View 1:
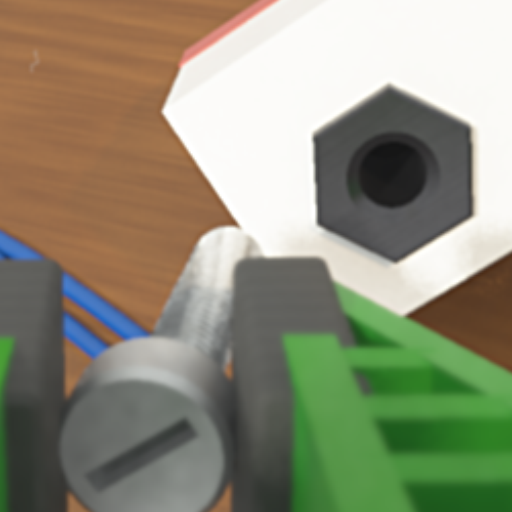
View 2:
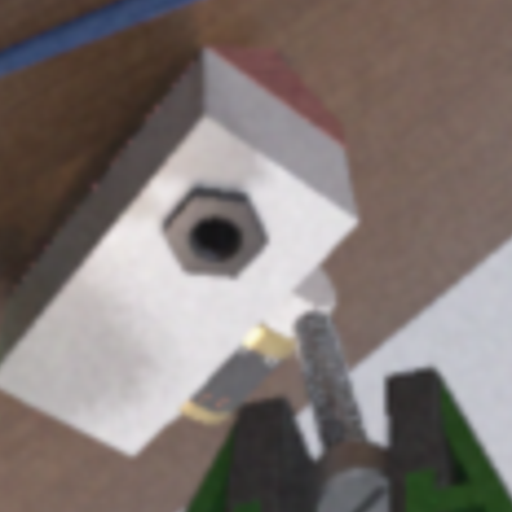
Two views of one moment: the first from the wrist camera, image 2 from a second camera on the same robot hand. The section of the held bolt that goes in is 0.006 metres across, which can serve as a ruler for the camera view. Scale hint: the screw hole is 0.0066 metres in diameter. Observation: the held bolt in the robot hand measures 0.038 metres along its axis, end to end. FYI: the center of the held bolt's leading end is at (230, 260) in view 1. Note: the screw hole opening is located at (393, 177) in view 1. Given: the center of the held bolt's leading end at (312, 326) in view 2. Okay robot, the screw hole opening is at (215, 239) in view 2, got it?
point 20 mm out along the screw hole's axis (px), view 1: (400, 232)
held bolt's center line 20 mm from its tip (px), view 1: (189, 348)
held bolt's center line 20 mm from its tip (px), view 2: (336, 412)
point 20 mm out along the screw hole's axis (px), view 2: (216, 312)
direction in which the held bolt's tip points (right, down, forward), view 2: [-0.17, -0.59, 0.79]
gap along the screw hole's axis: 29.5 mm
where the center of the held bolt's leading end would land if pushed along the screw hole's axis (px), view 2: (299, 215)
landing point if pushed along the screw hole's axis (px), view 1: (246, 176)
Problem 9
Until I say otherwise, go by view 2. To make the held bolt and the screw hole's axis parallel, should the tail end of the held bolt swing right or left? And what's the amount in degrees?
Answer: 4.4° left
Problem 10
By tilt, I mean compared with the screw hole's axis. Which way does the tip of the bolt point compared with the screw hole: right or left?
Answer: Left
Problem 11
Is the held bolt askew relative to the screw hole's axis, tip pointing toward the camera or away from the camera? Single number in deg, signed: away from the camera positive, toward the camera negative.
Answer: +3.7
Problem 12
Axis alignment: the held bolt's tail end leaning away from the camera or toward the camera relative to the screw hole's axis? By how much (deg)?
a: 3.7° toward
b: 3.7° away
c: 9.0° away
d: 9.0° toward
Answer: a
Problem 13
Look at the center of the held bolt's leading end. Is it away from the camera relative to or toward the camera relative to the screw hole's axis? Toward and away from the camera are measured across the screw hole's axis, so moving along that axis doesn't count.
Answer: toward
